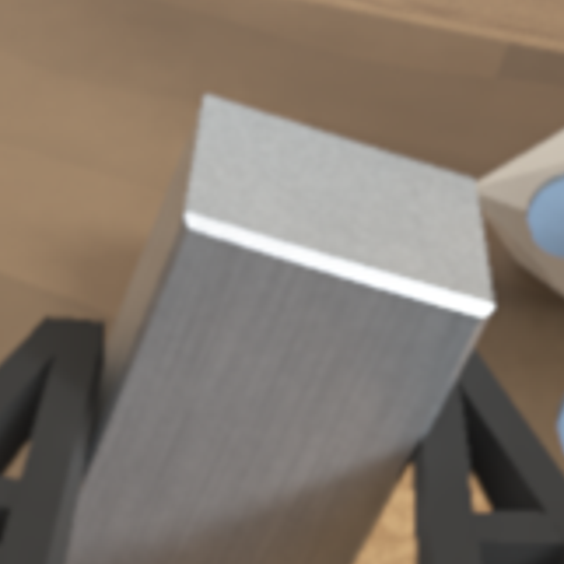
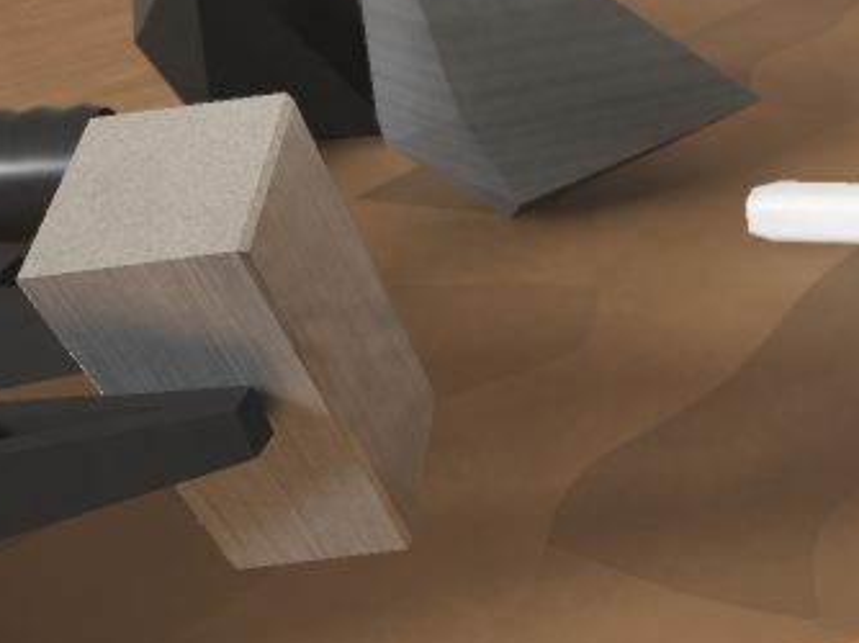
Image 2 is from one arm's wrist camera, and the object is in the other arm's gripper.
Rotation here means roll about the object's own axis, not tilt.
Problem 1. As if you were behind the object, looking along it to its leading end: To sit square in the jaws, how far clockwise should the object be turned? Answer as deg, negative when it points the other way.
-16

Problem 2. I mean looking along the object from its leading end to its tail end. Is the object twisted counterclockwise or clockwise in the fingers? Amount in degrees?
Counterclockwise, 16 degrees

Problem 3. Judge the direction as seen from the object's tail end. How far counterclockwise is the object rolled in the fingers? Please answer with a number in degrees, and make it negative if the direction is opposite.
-16

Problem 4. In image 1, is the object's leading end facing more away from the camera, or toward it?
Away
